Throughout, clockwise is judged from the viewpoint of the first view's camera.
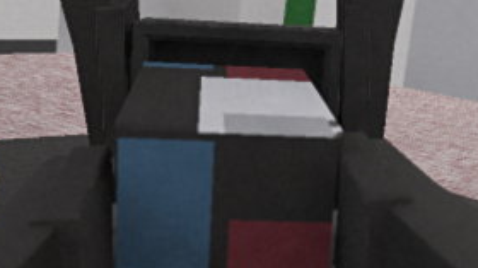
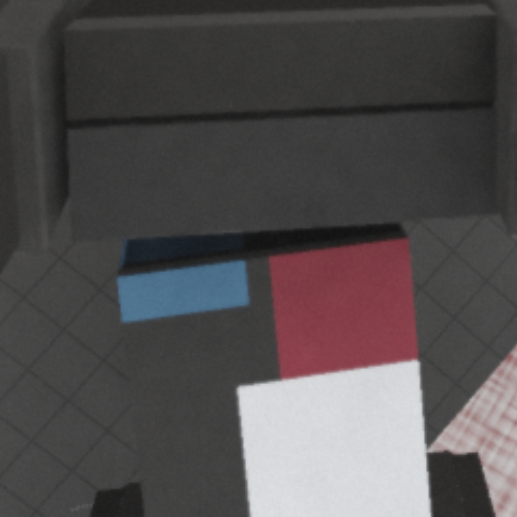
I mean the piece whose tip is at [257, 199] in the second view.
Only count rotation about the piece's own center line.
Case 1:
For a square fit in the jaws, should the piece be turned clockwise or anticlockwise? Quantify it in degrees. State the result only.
Anticlockwise, 5 degrees

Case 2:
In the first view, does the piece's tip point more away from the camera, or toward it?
Away

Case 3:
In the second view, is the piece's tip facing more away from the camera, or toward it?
Toward
